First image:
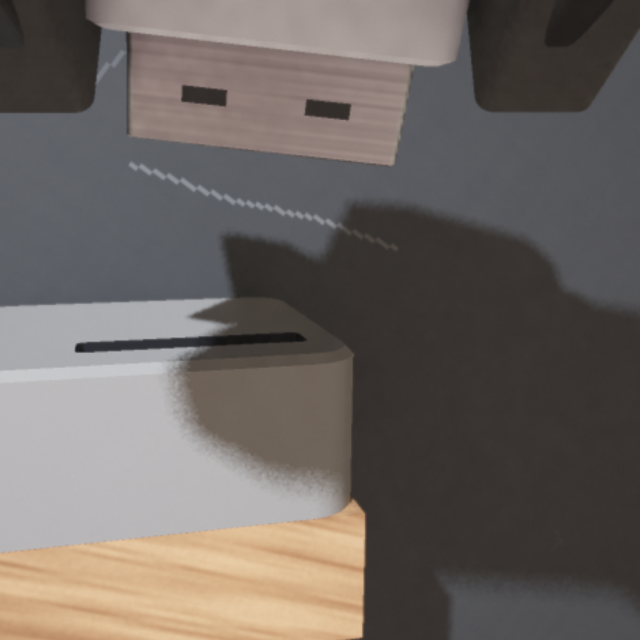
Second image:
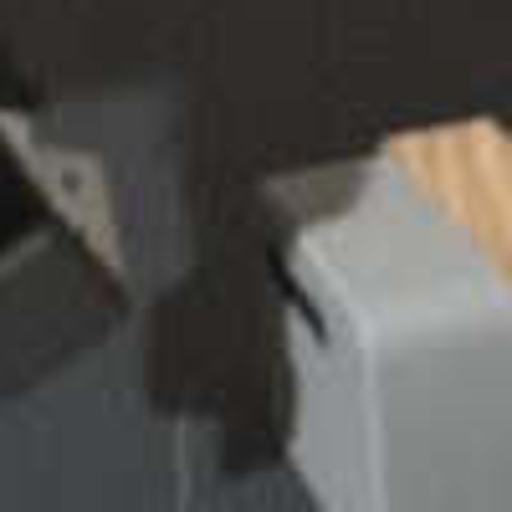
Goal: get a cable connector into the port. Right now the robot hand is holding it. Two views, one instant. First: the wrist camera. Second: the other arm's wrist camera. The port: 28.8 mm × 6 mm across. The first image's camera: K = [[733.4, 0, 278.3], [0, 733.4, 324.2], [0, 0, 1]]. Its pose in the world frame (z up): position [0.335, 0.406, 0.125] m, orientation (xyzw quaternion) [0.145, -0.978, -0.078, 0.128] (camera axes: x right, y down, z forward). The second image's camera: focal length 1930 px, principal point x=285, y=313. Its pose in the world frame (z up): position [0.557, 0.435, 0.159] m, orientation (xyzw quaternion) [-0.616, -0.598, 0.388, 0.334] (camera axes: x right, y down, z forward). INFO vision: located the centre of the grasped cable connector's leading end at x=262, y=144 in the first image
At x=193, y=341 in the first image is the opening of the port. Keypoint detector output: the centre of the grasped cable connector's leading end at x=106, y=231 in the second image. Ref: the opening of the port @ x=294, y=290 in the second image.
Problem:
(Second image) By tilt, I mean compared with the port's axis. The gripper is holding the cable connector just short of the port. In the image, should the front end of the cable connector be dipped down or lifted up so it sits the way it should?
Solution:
up
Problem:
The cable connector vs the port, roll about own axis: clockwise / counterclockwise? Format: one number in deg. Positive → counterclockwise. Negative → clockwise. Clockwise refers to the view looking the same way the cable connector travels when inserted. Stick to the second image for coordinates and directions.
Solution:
-13.8
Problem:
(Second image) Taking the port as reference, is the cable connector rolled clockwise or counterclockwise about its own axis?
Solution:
Clockwise
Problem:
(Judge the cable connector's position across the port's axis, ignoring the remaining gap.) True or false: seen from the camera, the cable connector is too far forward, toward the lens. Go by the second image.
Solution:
False
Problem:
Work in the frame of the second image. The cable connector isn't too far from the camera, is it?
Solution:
Yes, it is.
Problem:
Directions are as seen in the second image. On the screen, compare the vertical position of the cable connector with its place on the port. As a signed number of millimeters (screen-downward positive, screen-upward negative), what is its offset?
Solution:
-13 mm
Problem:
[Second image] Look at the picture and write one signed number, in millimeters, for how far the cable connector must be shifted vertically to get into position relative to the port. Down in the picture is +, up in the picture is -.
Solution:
+13 mm
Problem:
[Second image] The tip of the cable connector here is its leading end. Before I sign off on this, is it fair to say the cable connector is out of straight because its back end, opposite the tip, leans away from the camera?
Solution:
No
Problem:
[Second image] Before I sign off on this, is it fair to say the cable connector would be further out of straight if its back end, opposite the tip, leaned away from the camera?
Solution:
No
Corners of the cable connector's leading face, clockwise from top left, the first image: x=135, y=122, x=390, y=150, x=395, y=168, x=125, y=138
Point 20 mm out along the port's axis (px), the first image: x=189, y=180
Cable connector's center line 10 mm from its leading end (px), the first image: x=271, y=47
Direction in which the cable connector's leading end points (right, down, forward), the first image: [-0.10, 0.84, 0.53]
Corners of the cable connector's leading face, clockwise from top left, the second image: x=99, y=155, x=127, y=280, x=115, y=312, x=88, y=186
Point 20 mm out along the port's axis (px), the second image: x=154, y=320
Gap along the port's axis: 24 mm
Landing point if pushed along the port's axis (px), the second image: x=273, y=197
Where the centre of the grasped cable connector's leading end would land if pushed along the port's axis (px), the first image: x=263, y=360
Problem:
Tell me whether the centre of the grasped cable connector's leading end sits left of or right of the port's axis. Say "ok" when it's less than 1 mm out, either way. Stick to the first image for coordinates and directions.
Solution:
Right
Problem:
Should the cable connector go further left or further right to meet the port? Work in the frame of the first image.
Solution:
left
